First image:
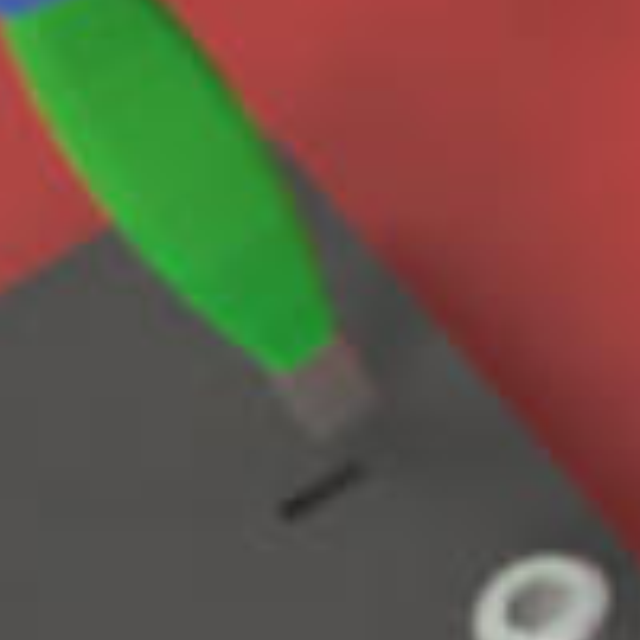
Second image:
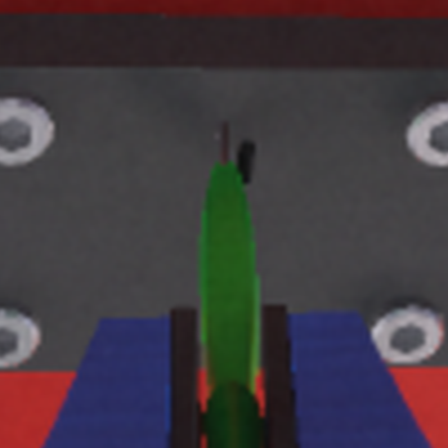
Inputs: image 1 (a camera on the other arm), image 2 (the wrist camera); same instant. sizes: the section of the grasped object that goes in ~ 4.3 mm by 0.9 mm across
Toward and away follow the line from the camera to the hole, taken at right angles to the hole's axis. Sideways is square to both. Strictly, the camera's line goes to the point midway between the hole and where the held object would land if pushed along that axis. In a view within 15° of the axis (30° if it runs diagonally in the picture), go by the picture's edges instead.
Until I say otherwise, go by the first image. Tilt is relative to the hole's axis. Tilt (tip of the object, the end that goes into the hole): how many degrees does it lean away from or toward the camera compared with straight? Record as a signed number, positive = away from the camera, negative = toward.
-6°
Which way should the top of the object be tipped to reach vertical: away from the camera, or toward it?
toward
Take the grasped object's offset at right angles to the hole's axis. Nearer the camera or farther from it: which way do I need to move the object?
Nearer the camera.
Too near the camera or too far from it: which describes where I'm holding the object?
Too far from it.
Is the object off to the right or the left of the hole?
It's off to the right.
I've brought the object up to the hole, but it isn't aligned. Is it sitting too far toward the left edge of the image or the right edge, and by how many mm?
The right edge, 3.2 mm
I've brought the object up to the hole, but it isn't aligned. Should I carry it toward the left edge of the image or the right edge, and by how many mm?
The left edge, 3.2 mm
